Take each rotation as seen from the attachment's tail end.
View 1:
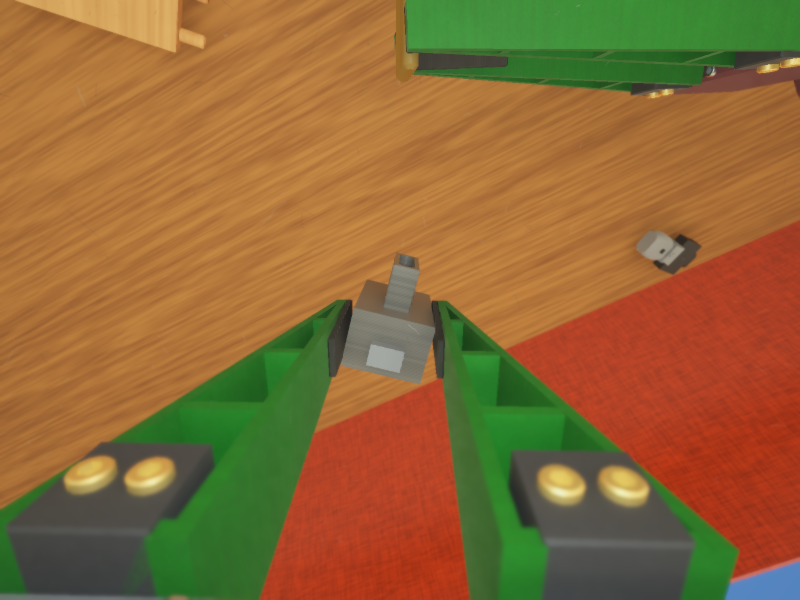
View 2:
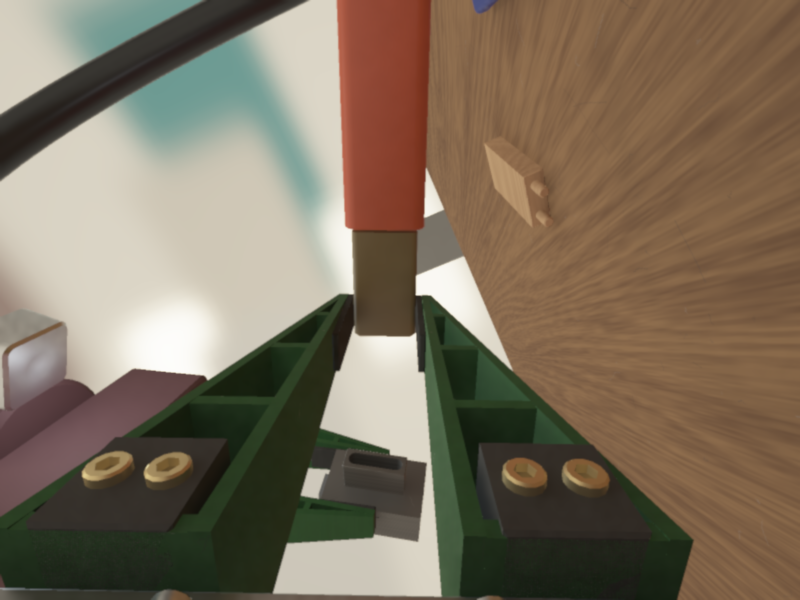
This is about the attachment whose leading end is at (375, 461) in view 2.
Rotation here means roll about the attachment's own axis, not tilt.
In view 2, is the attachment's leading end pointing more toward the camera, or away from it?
toward
